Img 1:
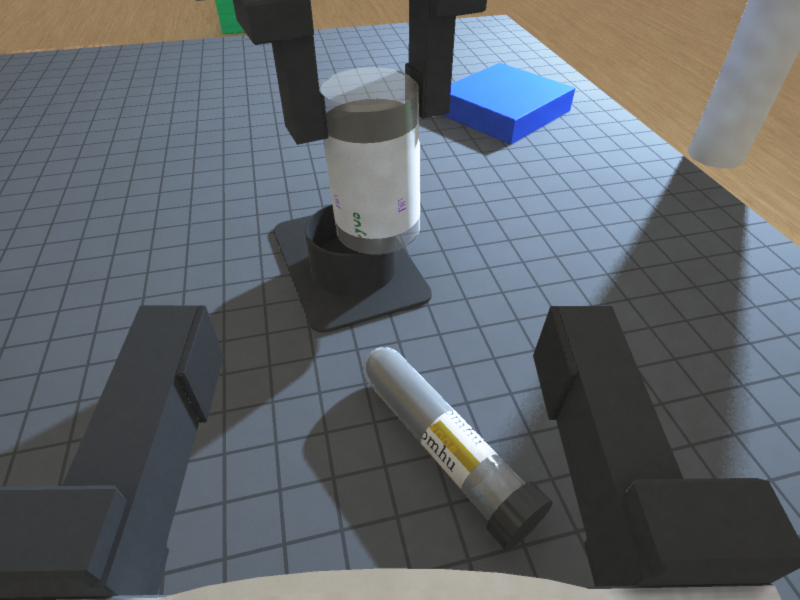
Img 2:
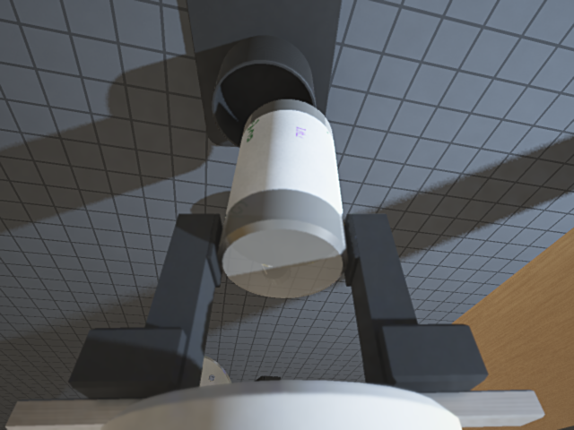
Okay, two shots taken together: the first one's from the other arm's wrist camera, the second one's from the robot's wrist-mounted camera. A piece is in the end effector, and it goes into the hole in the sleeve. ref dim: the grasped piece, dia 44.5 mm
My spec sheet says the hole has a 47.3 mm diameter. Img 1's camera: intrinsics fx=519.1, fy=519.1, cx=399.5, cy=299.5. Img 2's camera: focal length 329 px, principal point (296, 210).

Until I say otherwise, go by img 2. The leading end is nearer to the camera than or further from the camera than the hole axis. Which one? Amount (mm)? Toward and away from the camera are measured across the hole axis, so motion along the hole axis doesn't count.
12.4 mm further
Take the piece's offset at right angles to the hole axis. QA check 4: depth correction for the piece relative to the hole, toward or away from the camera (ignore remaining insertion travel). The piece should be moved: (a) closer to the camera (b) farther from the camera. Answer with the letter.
a
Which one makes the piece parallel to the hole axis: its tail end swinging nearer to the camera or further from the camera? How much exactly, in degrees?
0.9 degrees further
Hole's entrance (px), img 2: (264, 113)
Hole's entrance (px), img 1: (350, 226)
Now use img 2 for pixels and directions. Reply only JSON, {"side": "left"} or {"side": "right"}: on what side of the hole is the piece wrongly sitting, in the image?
{"side": "right"}
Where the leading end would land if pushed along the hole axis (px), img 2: (287, 136)
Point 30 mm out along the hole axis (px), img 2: (261, 150)
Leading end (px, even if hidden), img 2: (288, 138)
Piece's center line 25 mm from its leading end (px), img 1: (375, 190)
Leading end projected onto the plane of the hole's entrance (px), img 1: (378, 234)
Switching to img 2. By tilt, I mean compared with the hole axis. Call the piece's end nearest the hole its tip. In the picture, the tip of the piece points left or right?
right
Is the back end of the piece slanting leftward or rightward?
It slants leftward.
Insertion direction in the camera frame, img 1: [0.00, 0.71, 0.70]
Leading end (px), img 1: (378, 230)
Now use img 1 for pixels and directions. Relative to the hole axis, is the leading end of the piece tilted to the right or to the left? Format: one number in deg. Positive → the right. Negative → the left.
2.0
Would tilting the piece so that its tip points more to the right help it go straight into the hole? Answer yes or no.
no
